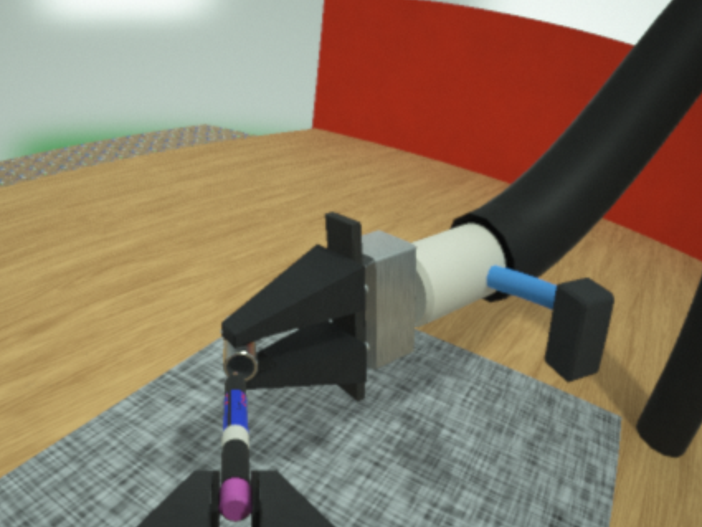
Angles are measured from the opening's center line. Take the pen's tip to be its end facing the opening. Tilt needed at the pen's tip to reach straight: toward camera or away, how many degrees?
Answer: Toward, 10°

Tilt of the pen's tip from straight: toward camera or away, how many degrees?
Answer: Away, 10°

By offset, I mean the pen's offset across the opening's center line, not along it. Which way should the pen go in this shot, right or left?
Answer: It should go right.
